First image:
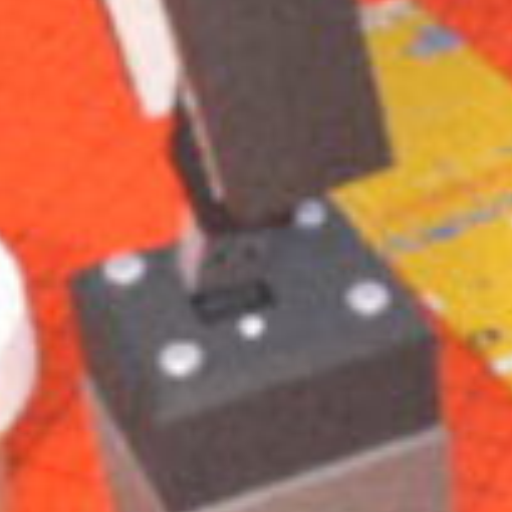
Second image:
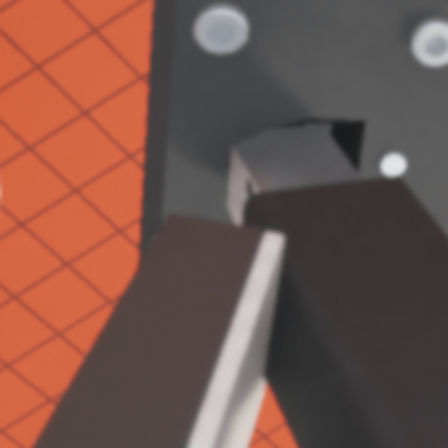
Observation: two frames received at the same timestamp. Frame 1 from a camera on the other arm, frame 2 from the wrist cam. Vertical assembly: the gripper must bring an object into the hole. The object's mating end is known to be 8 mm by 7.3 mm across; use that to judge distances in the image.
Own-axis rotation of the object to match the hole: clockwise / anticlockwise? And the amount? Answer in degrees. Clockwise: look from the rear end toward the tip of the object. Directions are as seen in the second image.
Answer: 1 degree anticlockwise

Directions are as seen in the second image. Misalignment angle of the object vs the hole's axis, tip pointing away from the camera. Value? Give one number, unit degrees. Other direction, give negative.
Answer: +7

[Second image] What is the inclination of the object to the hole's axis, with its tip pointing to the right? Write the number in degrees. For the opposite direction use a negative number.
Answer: -17

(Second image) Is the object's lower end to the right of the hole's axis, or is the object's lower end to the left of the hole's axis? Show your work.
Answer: Tip at (273, 170), hole at (314, 160)
Gap along the axis ≈ 1.7 mm
Pushed straight in, it lands at (273, 158)
Its miss has a component of 40.5 px to the left
Scale that way ≈ 12.16 px/mm
Offset = 40.5 / 12.16 = 3.3 mm
So: left
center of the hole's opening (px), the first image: (228, 293)
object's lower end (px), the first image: (215, 264)
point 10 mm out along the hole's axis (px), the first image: (217, 217)
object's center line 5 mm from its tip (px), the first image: (221, 234)
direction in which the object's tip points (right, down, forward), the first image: [-0.29, 0.54, 0.79]
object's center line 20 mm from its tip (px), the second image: (354, 301)
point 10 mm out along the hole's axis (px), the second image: (314, 235)
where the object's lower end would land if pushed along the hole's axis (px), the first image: (217, 276)
